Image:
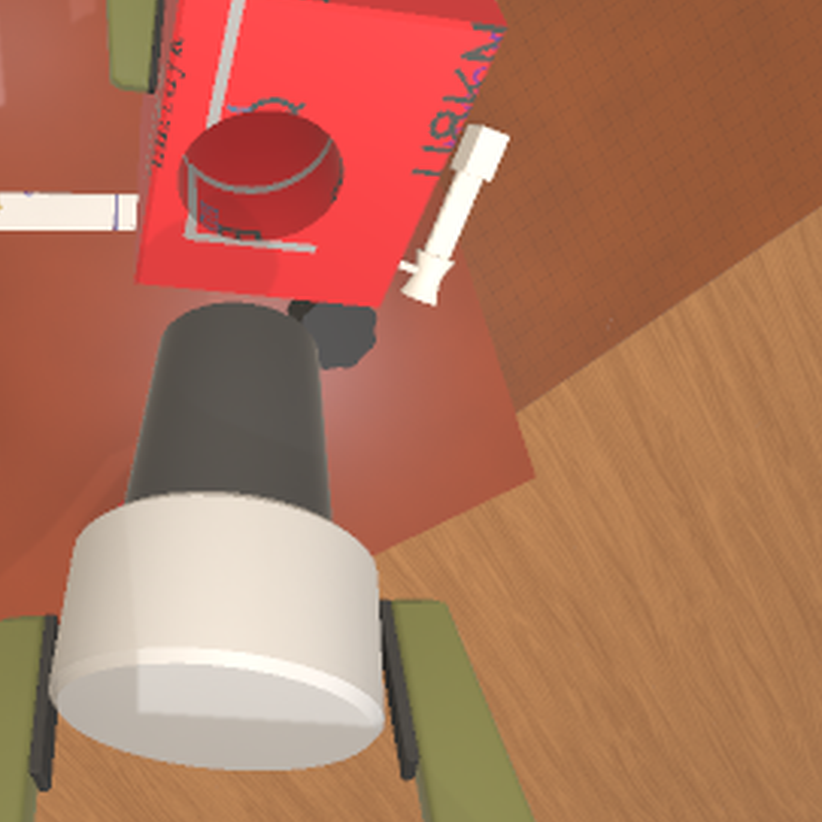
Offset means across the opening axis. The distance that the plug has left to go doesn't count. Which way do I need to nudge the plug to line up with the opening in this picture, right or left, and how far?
Right, 5 mm

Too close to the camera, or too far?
Too far.

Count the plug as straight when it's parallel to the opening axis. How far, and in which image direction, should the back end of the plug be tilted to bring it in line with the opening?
6° to the right

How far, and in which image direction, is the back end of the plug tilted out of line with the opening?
6° to the left

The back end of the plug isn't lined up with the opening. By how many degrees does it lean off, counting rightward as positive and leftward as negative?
-6°
